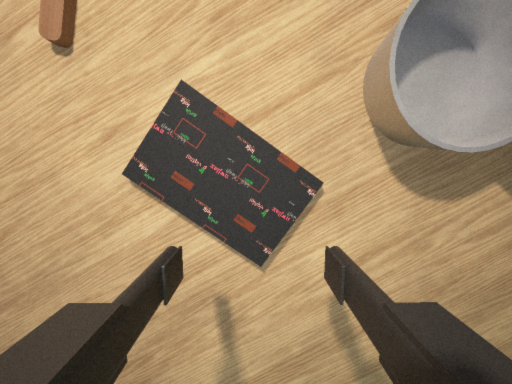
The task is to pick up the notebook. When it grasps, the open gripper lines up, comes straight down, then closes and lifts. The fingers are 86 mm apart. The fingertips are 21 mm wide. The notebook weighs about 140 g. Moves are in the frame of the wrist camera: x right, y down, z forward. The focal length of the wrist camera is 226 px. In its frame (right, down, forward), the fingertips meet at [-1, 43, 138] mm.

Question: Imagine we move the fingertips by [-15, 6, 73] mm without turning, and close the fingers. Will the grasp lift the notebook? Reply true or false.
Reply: false

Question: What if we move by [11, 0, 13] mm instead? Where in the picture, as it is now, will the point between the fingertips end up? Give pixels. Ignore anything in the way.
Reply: [270, 255]

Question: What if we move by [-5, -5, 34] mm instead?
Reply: [248, 241]

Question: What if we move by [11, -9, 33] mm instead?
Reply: [269, 236]

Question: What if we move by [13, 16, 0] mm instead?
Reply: [274, 288]
